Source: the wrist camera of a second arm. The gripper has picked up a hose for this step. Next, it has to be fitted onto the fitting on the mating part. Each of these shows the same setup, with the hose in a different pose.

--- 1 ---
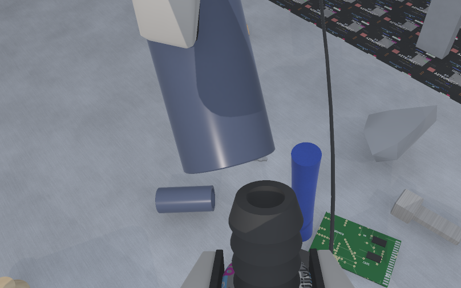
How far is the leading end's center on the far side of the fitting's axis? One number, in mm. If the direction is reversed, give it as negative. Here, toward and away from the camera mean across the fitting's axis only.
8.8
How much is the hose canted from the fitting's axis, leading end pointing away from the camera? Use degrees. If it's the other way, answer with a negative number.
-21
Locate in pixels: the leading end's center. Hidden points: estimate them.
(230, 160)
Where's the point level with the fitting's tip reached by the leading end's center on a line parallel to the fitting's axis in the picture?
(231, 176)
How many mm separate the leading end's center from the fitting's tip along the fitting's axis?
4.4 mm

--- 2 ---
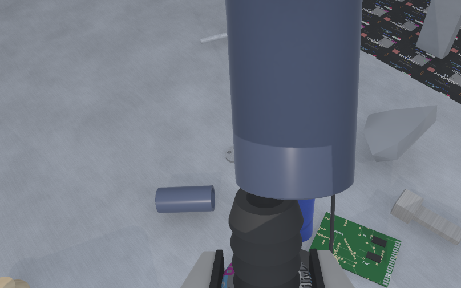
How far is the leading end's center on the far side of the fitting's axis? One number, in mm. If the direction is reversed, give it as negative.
-7.7
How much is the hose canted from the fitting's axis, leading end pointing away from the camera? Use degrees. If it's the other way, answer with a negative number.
-14
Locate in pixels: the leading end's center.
(294, 178)
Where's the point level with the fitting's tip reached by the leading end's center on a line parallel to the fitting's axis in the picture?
(292, 219)
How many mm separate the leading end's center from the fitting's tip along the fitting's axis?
9.5 mm

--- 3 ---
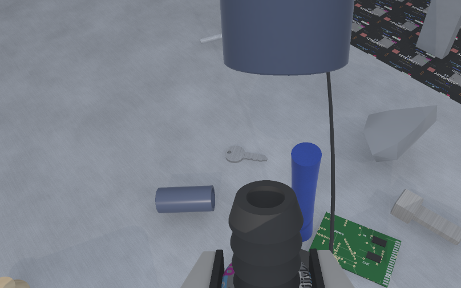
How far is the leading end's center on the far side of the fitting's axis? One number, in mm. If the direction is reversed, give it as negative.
-0.1
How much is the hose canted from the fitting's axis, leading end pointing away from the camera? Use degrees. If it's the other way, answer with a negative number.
-3
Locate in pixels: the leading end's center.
(285, 61)
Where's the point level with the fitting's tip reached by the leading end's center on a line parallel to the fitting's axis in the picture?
(283, 196)
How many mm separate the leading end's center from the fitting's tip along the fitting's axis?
29.0 mm

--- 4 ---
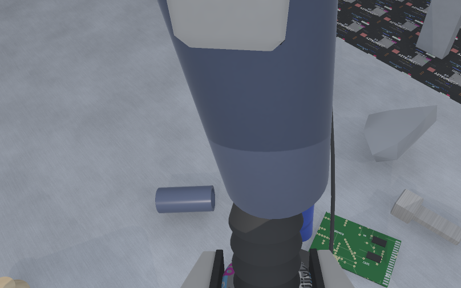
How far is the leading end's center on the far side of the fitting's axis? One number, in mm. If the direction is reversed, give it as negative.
-0.4
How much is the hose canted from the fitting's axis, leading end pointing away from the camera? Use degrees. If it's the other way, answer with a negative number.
23
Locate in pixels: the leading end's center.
(276, 173)
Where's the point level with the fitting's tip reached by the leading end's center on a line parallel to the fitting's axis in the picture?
(275, 197)
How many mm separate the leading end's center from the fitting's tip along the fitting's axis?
6.0 mm

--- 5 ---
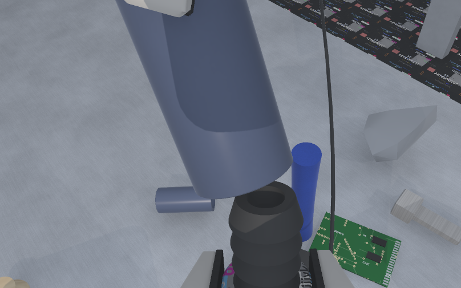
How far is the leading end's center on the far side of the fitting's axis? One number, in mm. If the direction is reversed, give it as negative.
0.8
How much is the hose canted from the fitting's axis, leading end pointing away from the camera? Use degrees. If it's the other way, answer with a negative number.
-10
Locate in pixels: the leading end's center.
(244, 173)
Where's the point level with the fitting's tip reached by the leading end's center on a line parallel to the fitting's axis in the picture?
(245, 195)
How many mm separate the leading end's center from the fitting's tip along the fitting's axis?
5.6 mm

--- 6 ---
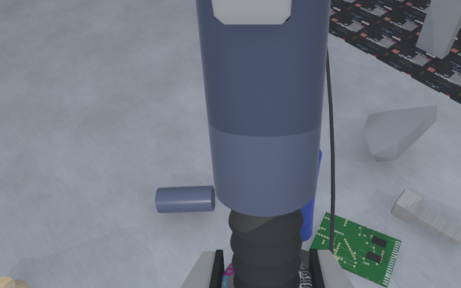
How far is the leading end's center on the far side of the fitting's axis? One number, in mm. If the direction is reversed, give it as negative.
0.0
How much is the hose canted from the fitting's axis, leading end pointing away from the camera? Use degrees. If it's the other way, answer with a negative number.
0
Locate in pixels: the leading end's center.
(265, 186)
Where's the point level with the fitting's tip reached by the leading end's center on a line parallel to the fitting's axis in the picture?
(265, 196)
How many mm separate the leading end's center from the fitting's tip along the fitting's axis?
2.7 mm

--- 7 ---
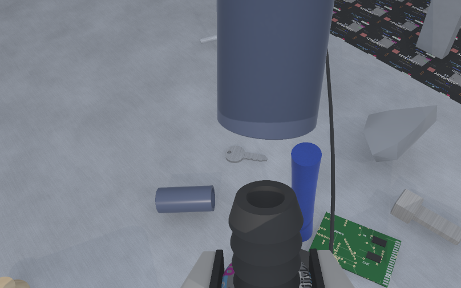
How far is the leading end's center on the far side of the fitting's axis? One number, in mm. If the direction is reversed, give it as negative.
8.8
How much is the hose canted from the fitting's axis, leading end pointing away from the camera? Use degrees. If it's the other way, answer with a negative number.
-1
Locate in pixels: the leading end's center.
(266, 119)
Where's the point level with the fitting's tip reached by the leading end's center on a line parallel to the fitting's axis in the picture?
(267, 175)
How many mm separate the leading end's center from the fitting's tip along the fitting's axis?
14.3 mm
